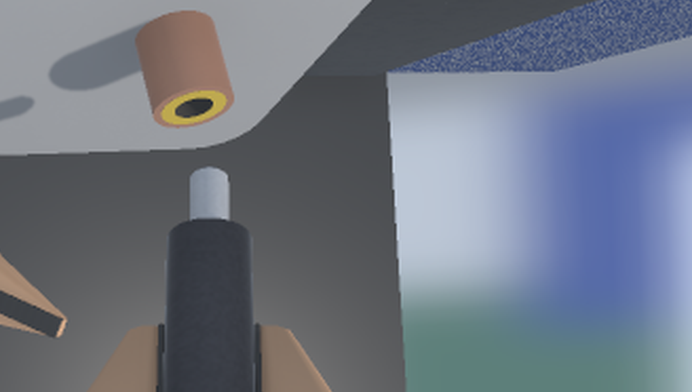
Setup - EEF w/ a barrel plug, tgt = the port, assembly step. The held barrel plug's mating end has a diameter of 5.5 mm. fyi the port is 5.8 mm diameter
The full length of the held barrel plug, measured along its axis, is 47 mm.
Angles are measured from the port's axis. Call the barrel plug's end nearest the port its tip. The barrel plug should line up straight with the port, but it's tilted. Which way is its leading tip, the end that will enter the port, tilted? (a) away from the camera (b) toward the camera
a
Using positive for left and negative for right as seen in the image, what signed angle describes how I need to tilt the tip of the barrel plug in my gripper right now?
12°
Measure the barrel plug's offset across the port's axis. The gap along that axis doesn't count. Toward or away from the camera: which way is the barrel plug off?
Away from the camera
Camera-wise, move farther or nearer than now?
Nearer
